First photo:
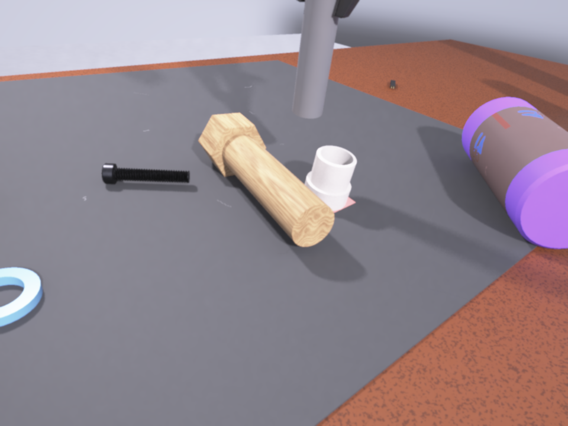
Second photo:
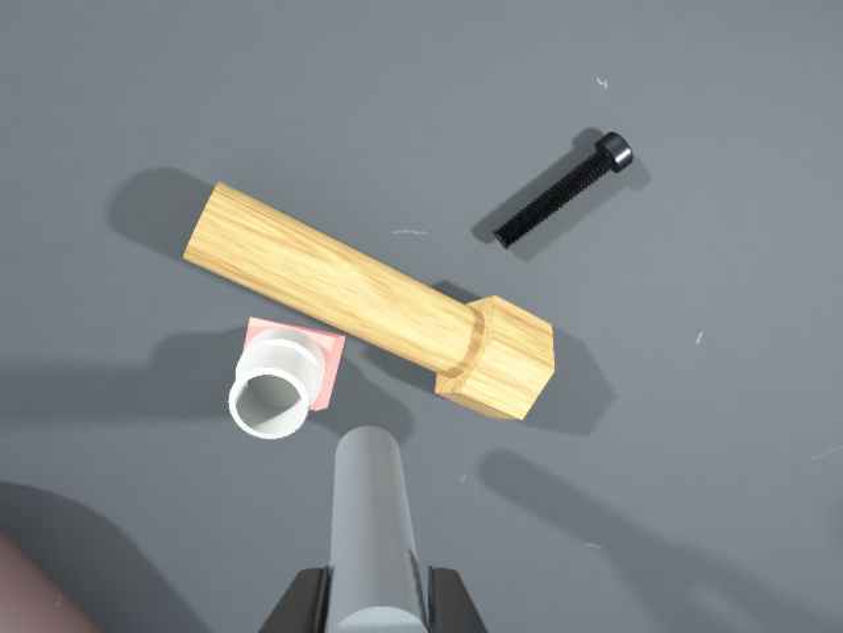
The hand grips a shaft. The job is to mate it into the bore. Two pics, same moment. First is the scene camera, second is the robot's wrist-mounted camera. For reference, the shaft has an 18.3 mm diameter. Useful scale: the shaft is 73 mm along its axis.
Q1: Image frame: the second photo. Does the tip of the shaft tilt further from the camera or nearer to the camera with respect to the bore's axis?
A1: Further

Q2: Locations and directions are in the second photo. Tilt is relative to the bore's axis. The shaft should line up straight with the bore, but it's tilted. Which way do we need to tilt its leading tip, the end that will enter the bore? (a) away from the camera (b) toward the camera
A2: b

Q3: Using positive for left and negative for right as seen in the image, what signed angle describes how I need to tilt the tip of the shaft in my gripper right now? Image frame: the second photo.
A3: -2°

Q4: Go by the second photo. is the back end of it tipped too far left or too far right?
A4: right

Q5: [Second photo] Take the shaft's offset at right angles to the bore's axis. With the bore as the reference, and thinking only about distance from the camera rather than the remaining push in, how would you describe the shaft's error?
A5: Further from the camera than the target

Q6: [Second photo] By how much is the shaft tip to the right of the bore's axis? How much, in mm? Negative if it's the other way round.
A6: +30.9
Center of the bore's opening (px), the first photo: (336, 155)
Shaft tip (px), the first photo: (307, 111)
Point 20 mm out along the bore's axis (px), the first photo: (346, 124)
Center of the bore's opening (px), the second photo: (269, 404)
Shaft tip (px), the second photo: (367, 455)
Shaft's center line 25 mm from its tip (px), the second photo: (370, 502)
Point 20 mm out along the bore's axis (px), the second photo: (256, 438)
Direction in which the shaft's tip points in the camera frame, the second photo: [-0.11, -0.27, 0.96]
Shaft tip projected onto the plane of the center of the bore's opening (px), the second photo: (368, 432)
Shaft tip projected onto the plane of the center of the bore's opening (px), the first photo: (302, 131)

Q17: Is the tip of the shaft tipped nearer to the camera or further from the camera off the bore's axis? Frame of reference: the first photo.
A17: Further
